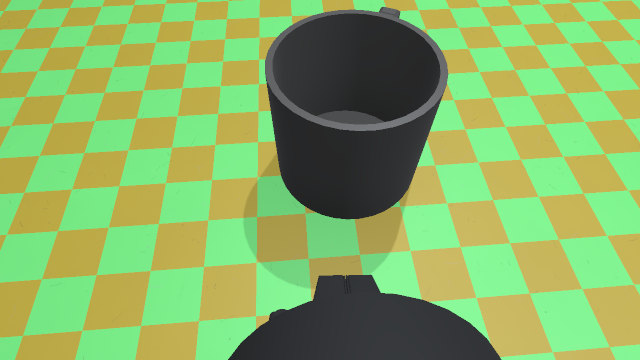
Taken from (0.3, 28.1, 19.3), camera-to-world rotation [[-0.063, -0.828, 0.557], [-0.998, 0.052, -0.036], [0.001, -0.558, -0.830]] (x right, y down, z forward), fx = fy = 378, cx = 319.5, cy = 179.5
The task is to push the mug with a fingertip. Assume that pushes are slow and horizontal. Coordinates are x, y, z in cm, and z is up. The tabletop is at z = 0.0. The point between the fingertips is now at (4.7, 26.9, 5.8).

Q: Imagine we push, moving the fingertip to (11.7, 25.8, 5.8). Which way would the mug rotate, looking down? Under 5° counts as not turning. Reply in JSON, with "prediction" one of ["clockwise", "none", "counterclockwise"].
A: {"prediction": "none"}

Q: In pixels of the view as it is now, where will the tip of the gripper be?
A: (352, 138)

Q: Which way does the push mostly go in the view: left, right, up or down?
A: up
